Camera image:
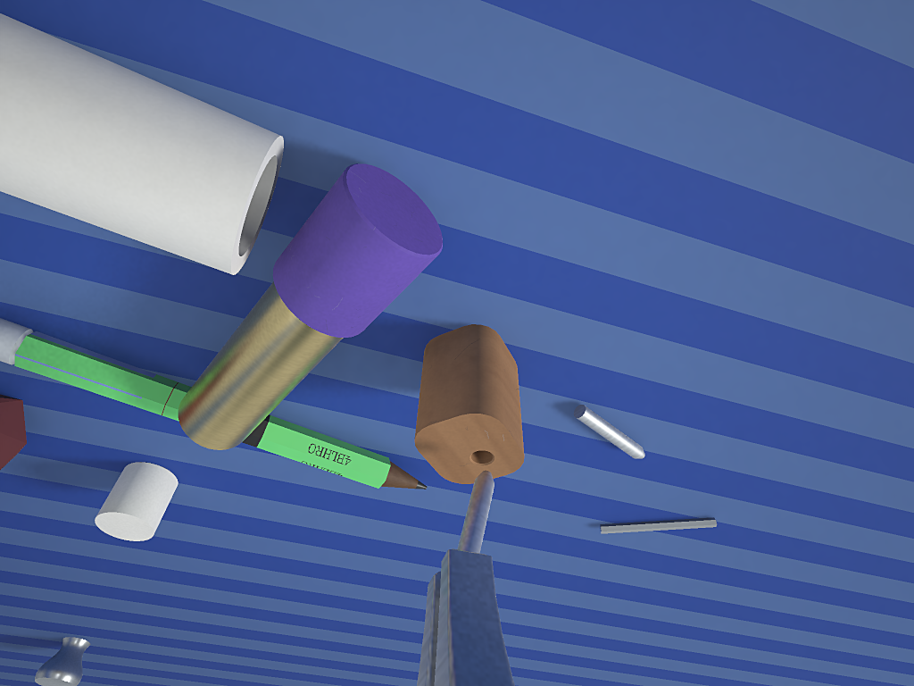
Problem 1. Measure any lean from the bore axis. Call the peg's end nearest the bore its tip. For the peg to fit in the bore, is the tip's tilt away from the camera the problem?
Yes
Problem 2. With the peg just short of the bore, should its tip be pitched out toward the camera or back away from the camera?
Out toward the camera
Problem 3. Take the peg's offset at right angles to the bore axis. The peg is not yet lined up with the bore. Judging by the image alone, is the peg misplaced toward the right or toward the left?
Toward the right
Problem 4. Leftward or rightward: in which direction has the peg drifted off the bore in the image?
Rightward
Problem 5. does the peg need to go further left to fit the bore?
yes
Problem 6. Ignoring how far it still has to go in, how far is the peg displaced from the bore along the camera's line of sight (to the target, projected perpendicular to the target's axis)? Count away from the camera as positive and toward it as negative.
-3.1 mm
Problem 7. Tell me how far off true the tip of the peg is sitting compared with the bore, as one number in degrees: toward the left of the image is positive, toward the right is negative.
-11°
